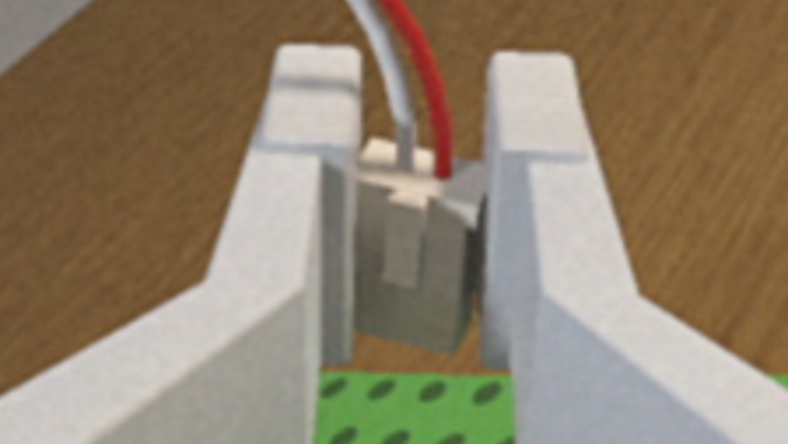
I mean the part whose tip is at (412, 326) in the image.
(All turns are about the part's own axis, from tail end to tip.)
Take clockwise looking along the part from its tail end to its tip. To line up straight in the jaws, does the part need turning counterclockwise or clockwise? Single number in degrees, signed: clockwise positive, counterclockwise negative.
-18
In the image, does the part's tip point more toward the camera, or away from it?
away
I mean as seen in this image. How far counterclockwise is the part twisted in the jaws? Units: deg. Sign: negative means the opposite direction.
-18
